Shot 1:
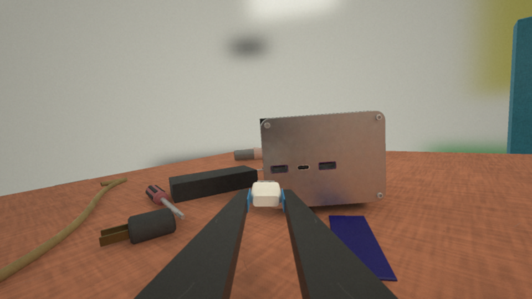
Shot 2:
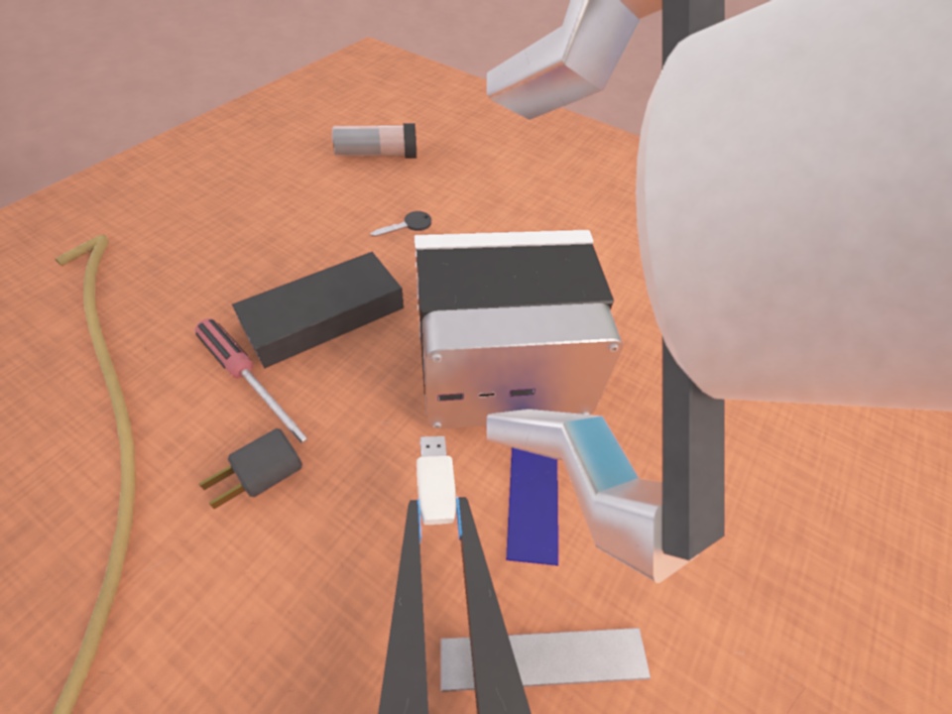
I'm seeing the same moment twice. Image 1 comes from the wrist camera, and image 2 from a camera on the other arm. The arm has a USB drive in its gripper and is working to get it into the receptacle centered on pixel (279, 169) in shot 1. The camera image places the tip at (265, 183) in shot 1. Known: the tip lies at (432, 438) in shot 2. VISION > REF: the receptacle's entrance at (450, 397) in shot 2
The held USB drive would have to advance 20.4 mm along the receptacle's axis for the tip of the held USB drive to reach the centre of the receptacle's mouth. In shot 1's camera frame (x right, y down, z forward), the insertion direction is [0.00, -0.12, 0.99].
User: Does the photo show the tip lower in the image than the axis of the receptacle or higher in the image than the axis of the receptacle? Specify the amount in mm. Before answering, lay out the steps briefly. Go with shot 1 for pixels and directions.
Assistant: Tip at (265, 183), receptacle at (279, 169)
Gap along the axis ≈ 20.4 mm
Pushed straight in, it lands at (265, 176)
Its miss has a component of 7.4 px down in the image
Scale that way ≈ 1.25 px/mm
Offset = 7.4 / 1.25 = 5.9 mm
=> Lower, 5.9 mm
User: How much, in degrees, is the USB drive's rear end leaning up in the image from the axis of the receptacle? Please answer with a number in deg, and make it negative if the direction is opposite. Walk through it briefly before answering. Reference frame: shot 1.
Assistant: Tip at (265, 183)
30 mm back along its center line: (265, 194)
If it were straight, that would be at (265, 197)
The difference has a component of 3.0 px up in the image
At about 1.72 px/mm, that's 3.0 / 1.72 = 1.7 mm
Its rear end leans asin(1.7 / 30) = 3° that way, so its tip points down in the image
=> 3
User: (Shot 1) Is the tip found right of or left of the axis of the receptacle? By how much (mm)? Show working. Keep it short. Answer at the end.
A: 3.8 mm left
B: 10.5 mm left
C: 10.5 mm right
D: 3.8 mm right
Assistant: Tip at (265, 183), receptacle at (279, 169)
Gap along the axis ≈ 20.4 mm
Pushed straight in, it lands at (265, 176)
Its miss has a component of 13.4 px left
Scale that way ≈ 1.28 px/mm
Offset = 13.4 / 1.28 = 10.5 mm
=> B
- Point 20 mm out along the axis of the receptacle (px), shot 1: (281, 175)
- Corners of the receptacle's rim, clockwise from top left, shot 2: (438, 395), (463, 393), (462, 399), (438, 400)
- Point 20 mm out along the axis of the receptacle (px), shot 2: (454, 431)
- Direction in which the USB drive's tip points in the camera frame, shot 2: [-0.12, -0.75, 0.65]
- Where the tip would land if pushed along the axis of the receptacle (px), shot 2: (429, 404)
